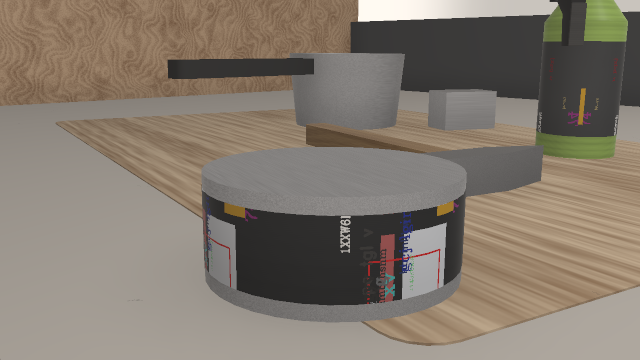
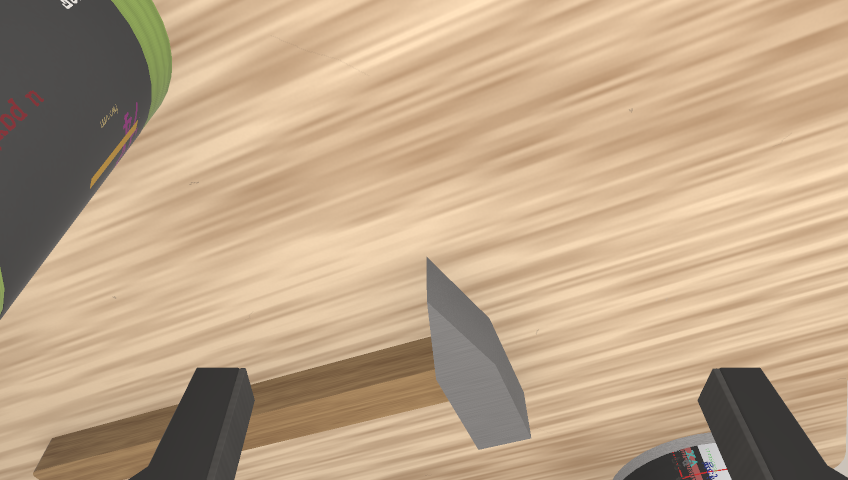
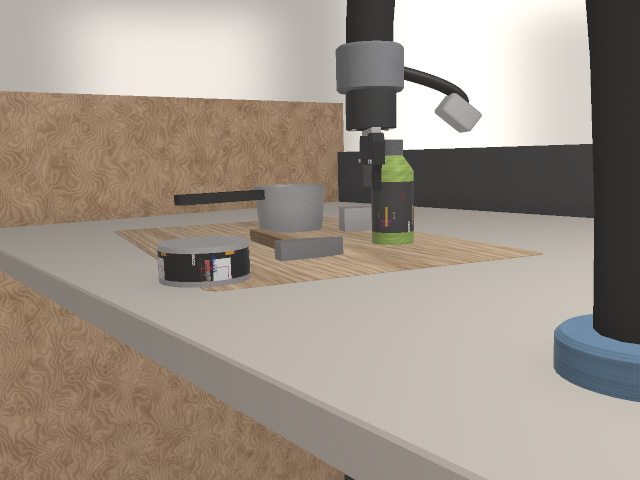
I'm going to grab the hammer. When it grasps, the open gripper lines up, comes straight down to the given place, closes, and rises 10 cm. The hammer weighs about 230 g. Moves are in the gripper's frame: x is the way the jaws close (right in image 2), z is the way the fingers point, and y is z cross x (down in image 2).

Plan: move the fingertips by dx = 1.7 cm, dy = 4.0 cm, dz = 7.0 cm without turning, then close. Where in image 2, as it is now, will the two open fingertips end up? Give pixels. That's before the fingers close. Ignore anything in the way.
(373, 285) and (636, 286)

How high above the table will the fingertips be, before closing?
0.5 cm

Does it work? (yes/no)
yes
